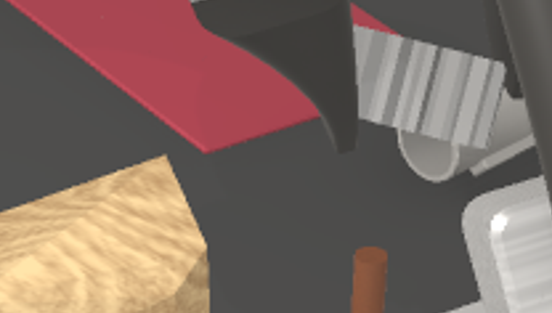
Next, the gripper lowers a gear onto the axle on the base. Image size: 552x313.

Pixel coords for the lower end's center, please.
(407, 128)
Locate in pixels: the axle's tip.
(371, 255)
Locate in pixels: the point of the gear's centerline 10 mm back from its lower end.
(421, 78)
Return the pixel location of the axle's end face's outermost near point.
(370, 264)
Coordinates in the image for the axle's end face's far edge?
(372, 246)
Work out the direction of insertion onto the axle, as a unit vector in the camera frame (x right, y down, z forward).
[-0.02, 0.82, 0.58]
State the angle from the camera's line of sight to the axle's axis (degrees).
58 deg
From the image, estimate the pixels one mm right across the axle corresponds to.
5.0
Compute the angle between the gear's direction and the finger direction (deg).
49 deg
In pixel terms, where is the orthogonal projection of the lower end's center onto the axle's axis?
(380, 128)
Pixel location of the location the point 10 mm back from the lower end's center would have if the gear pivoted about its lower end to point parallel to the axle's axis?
(411, 83)
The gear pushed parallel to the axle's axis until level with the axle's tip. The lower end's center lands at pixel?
(398, 255)
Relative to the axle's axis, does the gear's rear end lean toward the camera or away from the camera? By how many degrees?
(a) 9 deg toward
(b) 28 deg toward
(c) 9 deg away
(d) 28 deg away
d
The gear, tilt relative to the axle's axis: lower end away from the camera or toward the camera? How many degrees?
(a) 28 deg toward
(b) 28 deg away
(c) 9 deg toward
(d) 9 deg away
a
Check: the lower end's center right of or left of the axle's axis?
Right
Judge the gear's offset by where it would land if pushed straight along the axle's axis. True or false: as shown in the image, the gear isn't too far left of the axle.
True
